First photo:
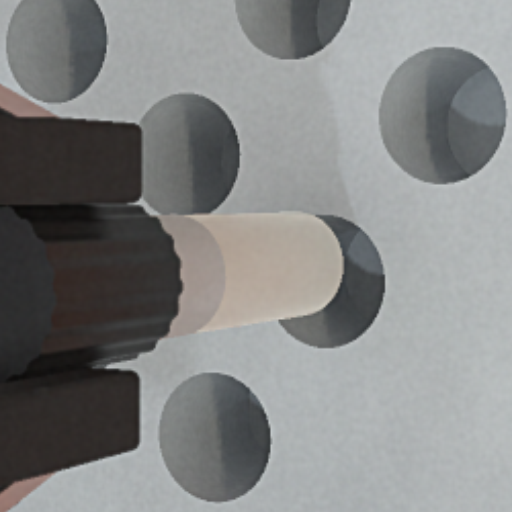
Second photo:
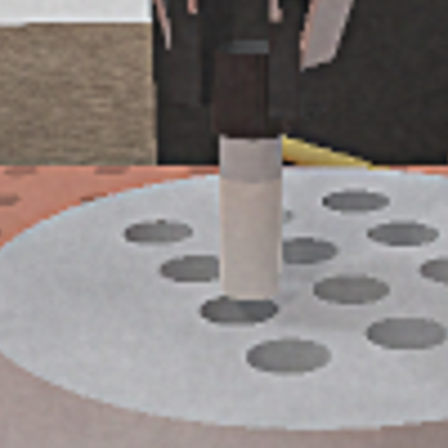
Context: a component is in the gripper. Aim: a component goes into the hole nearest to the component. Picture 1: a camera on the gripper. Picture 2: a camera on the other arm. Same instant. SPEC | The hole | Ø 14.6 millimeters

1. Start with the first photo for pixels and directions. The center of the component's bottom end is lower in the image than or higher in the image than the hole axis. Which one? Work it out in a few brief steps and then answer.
Tip at [302, 263], hole at [324, 281]
Gap along the axis ≈ 3.7 mm
Pushed straight in, it lands at [319, 261]
Its miss has a component of 19.9 px toward the top of the picture
Scale that way ≈ 9.16 px/mm
Offset = 19.9 / 9.16 = 2.2 mm
Answer: higher

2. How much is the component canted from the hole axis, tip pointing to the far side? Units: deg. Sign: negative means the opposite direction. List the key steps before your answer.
If it were straight, the component would be seen about 28° from end-on
It's seen about 32° from end-on
Its back end leans 32 - 28 = 4° to the far side, so its tip points to the near side
Answer: -4
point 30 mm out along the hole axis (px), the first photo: [164, 301]
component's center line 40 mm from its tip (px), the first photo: [29, 288]
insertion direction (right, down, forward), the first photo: [0.34, 0.01, 0.94]
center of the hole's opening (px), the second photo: [239, 309]
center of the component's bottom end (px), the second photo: [250, 291]
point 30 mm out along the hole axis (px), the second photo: [234, 151]
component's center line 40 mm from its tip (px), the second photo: [252, 73]
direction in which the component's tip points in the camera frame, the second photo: [-0.02, 0.96, 0.29]
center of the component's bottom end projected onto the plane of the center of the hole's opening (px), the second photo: [250, 310]
